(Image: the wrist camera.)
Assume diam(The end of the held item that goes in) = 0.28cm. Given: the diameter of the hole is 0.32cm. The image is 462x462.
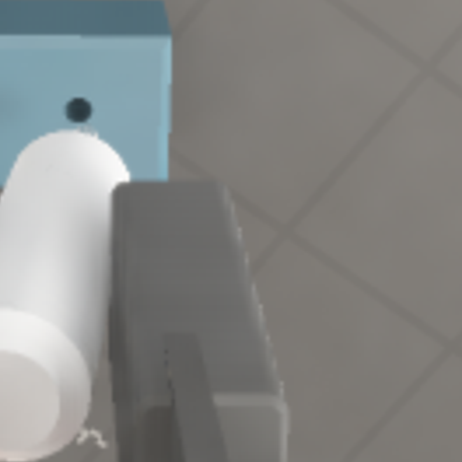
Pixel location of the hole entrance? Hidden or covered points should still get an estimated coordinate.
(78, 110)
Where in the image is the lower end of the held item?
(89, 125)
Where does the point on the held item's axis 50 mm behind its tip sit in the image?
(21, 350)
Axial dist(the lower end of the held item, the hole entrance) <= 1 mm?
No
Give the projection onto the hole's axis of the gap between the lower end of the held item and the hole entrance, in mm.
8 mm
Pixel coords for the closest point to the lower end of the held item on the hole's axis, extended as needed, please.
(80, 139)
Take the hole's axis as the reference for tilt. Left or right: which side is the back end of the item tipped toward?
Left
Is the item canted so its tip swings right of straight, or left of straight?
Right
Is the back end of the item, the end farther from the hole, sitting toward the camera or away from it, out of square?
Toward the camera
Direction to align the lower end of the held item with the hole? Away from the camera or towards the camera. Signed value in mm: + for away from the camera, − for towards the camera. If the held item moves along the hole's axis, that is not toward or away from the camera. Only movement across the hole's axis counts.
2
